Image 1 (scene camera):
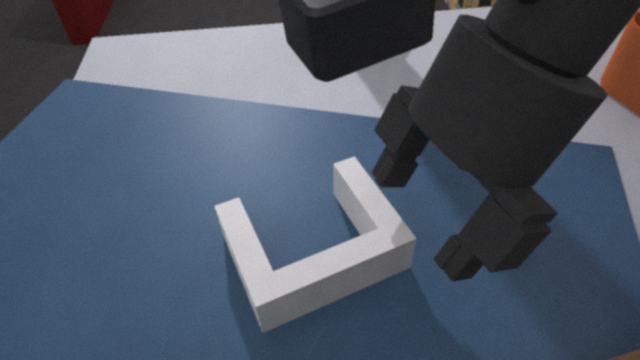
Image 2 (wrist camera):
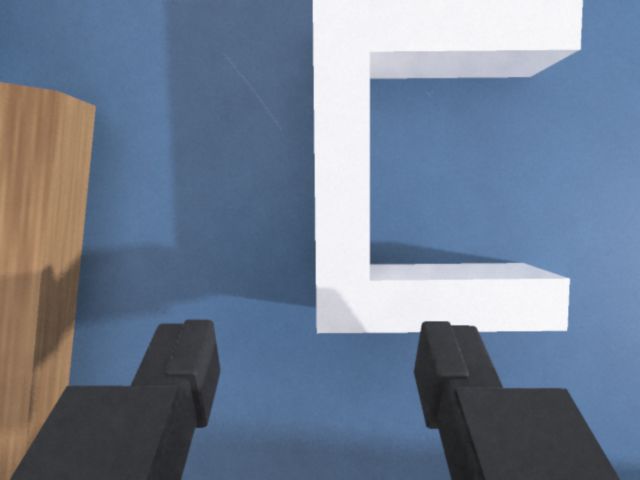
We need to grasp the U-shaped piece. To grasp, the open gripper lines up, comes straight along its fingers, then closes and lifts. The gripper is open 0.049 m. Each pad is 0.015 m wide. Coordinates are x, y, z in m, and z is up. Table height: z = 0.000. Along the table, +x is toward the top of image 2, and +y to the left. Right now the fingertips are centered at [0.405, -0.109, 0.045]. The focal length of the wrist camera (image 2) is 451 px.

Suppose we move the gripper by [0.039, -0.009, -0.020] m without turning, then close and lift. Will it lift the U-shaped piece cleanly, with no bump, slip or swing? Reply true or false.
true
